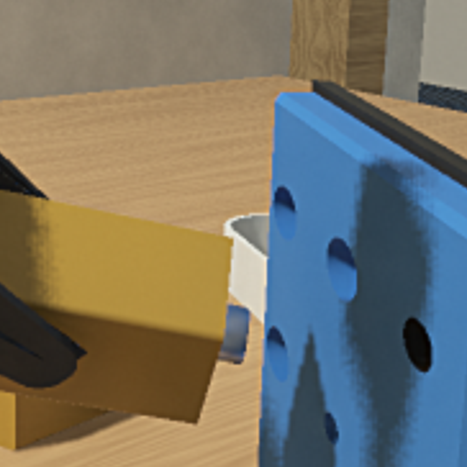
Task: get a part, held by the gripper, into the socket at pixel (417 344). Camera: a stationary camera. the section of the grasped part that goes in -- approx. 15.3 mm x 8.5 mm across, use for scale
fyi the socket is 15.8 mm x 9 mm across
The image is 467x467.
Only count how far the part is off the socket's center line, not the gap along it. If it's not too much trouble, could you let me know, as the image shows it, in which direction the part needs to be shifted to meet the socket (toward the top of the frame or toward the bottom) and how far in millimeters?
Toward the bottom of the frame, 3.1 mm
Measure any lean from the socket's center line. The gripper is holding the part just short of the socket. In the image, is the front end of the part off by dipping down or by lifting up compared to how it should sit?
down
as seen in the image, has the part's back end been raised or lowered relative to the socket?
it's been raised.
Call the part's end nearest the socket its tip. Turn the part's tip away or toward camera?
away
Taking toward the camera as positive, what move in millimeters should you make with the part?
59.9 mm
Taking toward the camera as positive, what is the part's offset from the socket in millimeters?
-59.9 mm
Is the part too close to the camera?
No.
